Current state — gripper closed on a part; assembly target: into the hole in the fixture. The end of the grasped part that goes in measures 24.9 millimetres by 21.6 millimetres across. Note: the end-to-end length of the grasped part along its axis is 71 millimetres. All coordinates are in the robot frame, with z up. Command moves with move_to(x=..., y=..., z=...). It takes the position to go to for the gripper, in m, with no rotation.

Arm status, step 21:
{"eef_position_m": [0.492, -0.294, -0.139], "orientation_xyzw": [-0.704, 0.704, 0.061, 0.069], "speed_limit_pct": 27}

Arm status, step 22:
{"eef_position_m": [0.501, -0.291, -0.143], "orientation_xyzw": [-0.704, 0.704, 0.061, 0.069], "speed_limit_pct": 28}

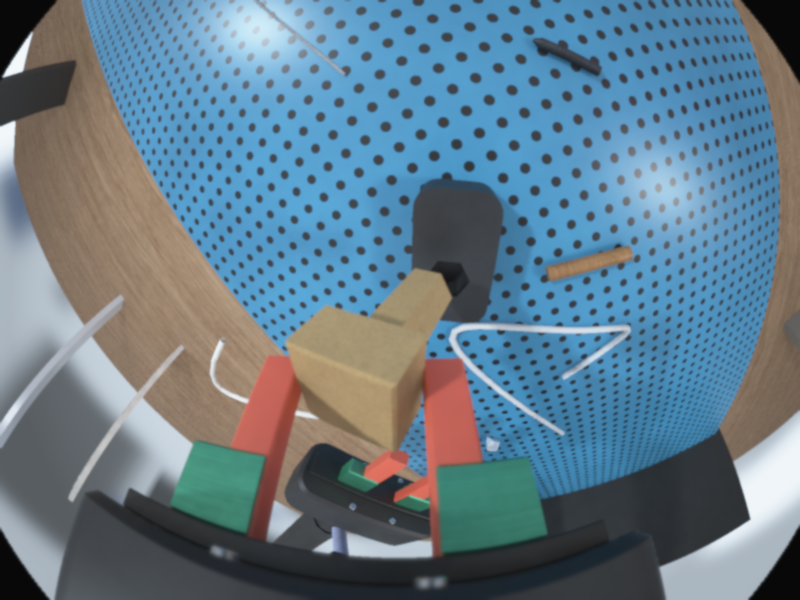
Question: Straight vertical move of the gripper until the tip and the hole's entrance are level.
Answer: move_to(x=0.501, y=-0.291, z=-0.170)
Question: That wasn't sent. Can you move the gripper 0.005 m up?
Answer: move_to(x=0.501, y=-0.291, z=-0.138)
